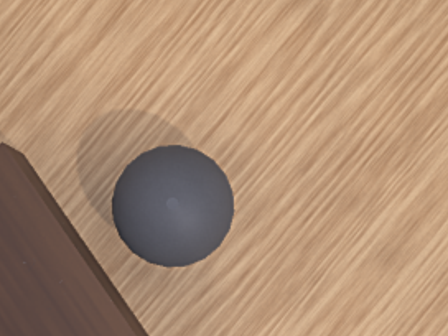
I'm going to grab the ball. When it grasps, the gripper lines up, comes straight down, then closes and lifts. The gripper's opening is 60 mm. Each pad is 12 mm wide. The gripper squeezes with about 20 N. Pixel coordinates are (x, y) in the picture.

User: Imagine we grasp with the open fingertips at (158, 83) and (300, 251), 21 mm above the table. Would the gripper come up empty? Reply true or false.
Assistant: true
